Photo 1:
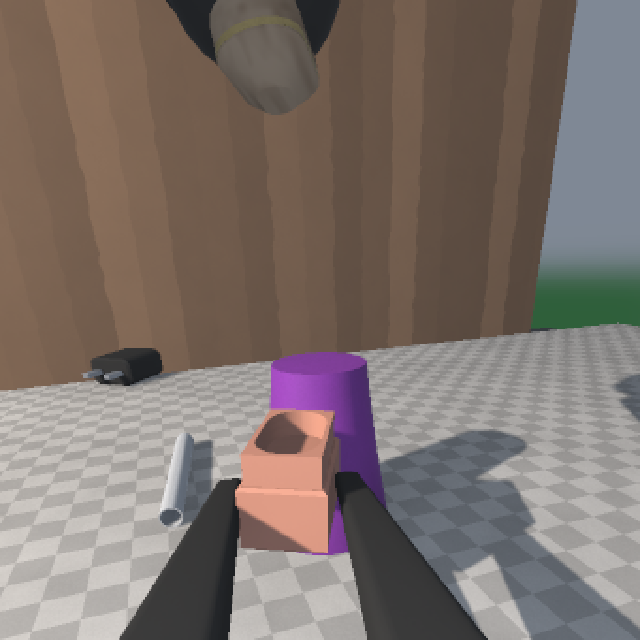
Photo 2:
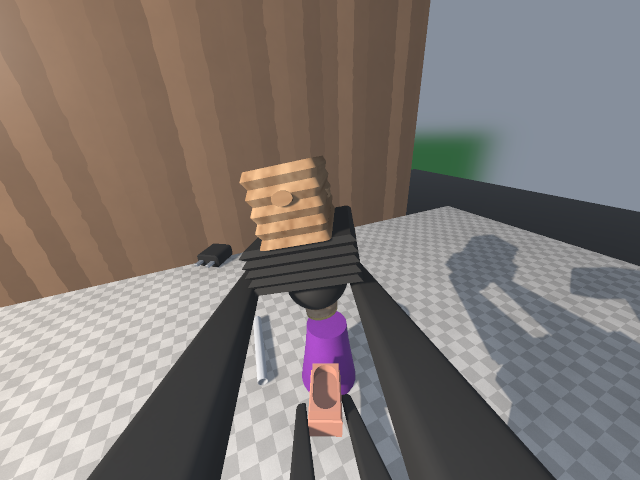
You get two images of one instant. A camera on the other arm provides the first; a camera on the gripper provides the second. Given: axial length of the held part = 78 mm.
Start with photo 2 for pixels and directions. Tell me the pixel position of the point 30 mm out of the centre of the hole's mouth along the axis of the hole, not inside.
(325, 354)
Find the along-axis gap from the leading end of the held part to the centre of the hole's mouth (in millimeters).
71 mm
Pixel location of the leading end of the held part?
(324, 309)
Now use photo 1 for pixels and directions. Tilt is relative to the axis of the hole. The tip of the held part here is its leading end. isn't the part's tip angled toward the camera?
yes
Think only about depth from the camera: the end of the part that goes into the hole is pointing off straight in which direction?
Toward the camera
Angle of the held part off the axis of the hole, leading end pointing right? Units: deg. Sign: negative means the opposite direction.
+9.6
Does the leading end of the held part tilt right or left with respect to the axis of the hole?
right
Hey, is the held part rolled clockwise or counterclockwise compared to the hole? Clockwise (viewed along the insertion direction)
clockwise
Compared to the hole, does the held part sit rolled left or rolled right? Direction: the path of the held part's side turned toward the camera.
left
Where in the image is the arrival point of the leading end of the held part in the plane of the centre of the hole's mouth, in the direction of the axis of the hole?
(289, 435)
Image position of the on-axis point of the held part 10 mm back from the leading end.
(266, 40)
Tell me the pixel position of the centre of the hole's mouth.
(292, 430)
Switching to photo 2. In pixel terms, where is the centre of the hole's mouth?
(325, 385)
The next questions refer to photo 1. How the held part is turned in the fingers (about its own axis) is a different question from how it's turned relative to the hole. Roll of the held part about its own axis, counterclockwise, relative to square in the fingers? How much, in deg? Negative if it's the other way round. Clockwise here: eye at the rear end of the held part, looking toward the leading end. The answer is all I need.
-9.4
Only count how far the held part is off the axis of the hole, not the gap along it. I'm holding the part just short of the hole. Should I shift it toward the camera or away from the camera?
I should shift it away from the camera.
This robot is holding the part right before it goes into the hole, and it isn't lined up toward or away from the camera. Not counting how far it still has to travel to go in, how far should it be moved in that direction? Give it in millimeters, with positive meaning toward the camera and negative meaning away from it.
-4 mm
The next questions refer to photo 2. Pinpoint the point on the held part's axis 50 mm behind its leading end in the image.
(304, 222)
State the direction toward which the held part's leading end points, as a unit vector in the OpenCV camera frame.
[0.20, 0.93, 0.31]
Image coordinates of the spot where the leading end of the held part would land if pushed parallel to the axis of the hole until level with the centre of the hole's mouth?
(325, 391)
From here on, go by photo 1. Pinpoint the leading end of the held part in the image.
(277, 101)
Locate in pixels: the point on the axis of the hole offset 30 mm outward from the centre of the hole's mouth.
(289, 313)
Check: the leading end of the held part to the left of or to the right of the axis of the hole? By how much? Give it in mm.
left, 1 mm
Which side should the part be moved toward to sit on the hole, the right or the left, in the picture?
right
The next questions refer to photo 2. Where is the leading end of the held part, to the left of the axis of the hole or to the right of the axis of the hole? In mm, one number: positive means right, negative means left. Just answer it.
0
